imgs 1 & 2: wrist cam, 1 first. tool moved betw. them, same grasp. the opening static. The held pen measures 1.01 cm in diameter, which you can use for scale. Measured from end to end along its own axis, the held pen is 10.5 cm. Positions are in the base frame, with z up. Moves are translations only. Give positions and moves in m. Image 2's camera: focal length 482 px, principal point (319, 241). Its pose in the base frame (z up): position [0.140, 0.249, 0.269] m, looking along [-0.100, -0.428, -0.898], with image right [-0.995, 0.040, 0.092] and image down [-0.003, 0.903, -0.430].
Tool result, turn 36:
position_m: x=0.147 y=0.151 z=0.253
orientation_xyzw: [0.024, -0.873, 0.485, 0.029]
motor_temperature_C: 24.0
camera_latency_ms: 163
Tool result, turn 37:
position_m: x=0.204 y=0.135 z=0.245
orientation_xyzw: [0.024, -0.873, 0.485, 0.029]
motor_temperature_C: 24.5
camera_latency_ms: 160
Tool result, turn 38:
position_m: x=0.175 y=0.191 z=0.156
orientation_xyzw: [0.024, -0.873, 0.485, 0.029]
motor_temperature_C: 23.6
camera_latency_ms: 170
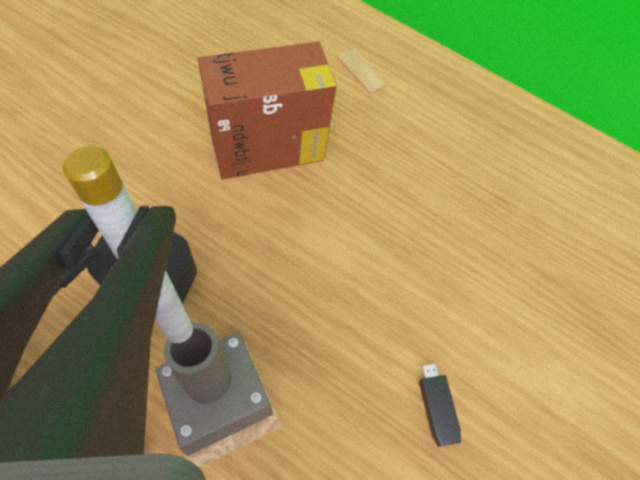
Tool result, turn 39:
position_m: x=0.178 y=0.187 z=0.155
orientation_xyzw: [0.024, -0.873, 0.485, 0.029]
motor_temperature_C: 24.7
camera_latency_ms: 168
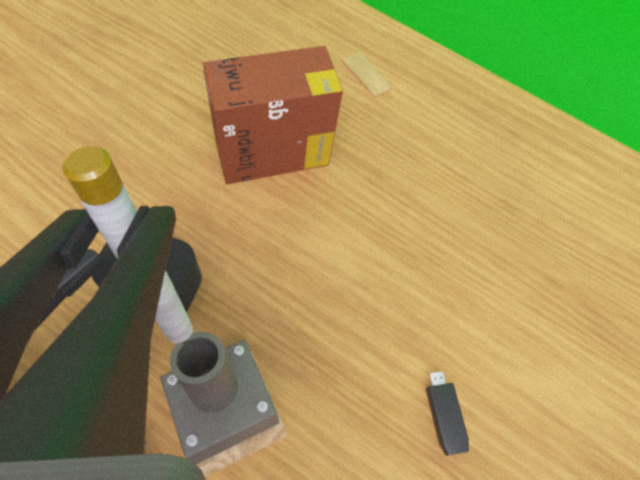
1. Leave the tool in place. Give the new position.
x=0.178 y=0.187 z=0.155
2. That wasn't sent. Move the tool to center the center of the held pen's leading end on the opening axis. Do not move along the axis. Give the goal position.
x=0.177 y=0.186 z=0.155
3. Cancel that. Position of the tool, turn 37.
x=0.204 y=0.135 z=0.245
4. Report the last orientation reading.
[0.024, -0.873, 0.485, 0.029]
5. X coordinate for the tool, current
0.178 m
